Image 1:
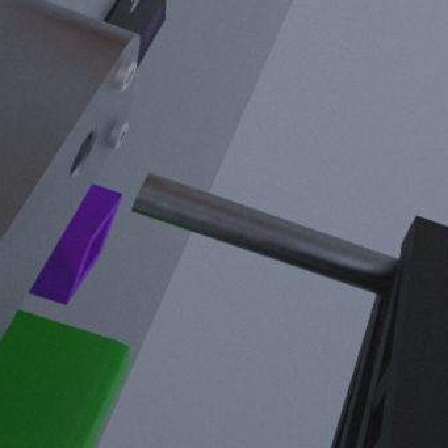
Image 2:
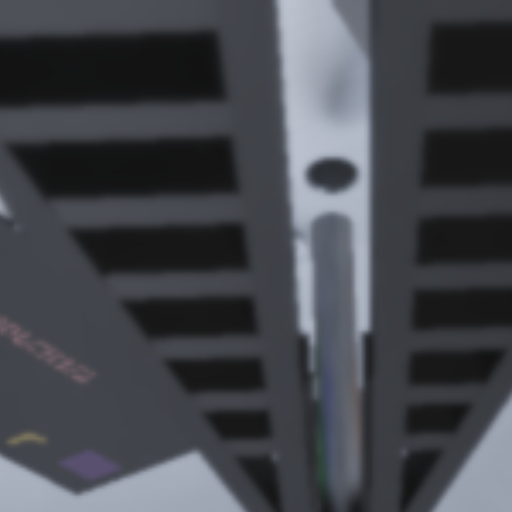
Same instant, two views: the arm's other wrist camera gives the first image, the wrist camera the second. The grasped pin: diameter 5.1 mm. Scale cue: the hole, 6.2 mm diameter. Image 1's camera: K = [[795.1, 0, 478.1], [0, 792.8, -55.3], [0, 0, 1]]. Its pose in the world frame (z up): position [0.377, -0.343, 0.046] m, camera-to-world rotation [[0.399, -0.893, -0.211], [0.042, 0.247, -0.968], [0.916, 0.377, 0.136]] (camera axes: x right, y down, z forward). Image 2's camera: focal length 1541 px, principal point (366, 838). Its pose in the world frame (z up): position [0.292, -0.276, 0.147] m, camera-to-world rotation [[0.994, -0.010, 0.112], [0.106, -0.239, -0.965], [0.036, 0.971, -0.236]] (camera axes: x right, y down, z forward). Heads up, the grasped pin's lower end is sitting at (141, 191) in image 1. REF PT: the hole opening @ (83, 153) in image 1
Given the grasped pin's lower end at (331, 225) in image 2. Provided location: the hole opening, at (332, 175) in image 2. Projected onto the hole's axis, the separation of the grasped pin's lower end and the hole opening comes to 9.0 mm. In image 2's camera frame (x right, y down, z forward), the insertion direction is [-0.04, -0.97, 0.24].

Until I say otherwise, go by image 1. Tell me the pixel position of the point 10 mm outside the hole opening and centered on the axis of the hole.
(157, 178)

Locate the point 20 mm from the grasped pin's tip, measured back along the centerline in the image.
(288, 242)

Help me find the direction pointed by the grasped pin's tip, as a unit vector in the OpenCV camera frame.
[-0.92, -0.38, -0.14]

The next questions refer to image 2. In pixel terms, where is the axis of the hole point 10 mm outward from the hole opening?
(334, 247)

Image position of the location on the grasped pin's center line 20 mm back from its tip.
(336, 376)

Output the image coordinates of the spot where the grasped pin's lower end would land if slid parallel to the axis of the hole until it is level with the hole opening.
(329, 159)

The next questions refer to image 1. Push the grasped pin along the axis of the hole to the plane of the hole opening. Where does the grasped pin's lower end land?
(72, 168)

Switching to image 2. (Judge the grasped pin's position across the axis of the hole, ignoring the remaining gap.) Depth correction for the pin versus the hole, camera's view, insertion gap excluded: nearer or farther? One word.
farther

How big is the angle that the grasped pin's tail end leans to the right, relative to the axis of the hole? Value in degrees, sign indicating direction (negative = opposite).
0
